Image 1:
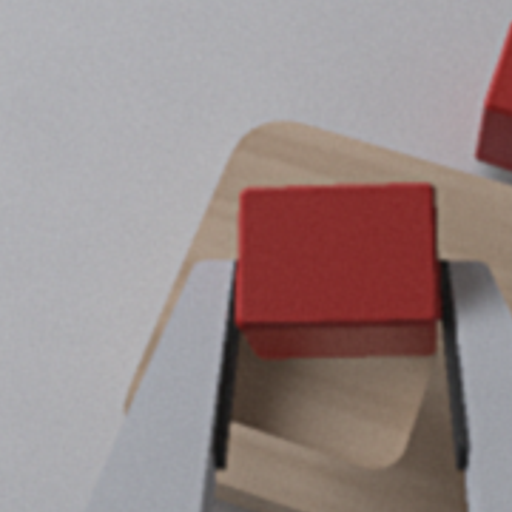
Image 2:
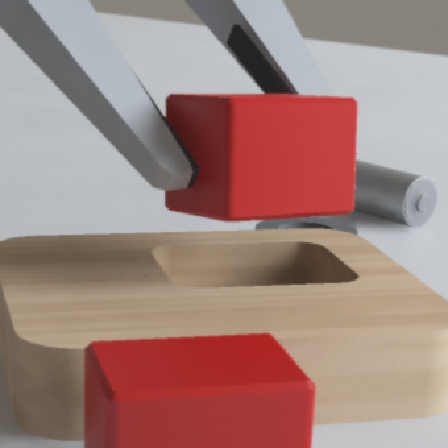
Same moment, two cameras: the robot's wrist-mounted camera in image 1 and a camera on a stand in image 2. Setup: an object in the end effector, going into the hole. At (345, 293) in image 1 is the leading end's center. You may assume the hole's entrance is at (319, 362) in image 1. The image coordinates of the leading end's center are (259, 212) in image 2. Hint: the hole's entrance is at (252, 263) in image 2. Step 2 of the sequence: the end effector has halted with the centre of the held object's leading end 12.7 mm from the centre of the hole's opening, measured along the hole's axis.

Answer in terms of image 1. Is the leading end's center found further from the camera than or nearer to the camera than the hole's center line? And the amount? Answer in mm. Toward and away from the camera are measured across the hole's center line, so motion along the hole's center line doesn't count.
7.4 mm further

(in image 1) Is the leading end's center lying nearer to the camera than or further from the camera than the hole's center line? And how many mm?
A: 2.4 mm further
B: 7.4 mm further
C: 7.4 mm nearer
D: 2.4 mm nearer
B

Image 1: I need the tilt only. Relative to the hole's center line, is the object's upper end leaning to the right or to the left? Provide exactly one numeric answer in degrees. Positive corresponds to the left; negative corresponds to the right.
3

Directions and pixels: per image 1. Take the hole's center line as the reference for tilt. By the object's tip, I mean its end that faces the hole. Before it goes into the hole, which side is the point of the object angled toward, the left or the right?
It's angled toward the right.

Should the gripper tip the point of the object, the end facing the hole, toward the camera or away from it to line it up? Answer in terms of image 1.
Toward the camera

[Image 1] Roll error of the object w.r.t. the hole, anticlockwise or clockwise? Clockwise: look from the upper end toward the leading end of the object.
anticlockwise
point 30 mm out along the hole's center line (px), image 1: (313, 296)
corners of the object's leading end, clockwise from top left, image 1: (262, 236), (429, 232), (432, 351), (260, 355)
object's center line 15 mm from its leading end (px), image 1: (339, 266)
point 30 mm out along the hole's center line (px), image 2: (260, 112)
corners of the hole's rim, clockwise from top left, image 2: (146, 246), (318, 241), (367, 281), (177, 289)
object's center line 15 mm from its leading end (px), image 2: (260, 132)
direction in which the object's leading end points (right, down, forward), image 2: [-0.02, 0.98, 0.20]
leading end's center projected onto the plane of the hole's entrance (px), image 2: (255, 276)
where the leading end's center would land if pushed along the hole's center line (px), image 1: (346, 320)
